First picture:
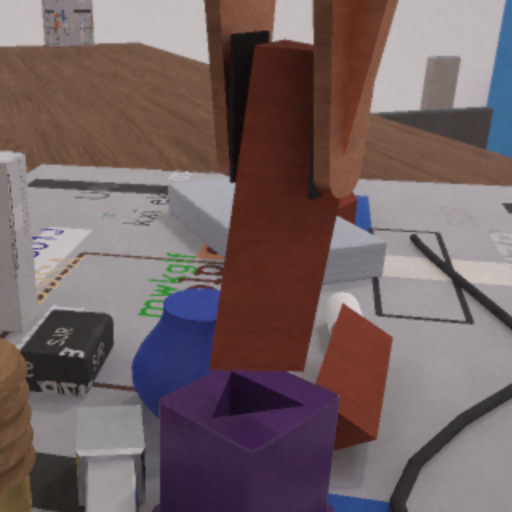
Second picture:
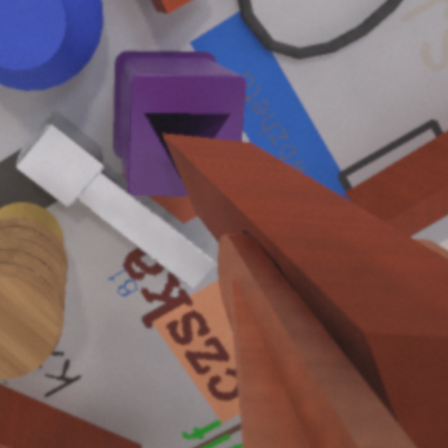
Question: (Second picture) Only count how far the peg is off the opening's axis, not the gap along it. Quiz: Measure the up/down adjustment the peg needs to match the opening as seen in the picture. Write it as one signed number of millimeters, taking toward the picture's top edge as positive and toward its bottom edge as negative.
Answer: +2.3 mm
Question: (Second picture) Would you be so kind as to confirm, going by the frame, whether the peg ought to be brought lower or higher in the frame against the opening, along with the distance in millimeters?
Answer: Higher, 2.3 mm
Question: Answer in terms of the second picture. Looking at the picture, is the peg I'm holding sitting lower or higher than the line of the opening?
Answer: lower
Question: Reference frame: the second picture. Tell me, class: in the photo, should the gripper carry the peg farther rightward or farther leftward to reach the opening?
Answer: It should carry it farther leftward.
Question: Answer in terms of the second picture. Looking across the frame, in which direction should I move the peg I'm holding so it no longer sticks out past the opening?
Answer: To the left.
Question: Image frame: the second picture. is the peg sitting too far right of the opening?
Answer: yes
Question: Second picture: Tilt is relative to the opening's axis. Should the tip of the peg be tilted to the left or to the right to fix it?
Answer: The tip should be tilted to the right.
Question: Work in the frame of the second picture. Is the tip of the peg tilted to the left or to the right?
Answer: The tip is tilted to the left.
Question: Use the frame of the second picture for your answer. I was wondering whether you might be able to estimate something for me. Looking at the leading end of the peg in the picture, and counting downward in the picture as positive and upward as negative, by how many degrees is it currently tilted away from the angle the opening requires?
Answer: +3°
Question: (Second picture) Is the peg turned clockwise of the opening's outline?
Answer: Yes.
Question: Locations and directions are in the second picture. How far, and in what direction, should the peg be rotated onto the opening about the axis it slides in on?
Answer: 6 degrees counterclockwise
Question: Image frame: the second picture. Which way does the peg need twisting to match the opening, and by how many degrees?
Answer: Counterclockwise, 6°
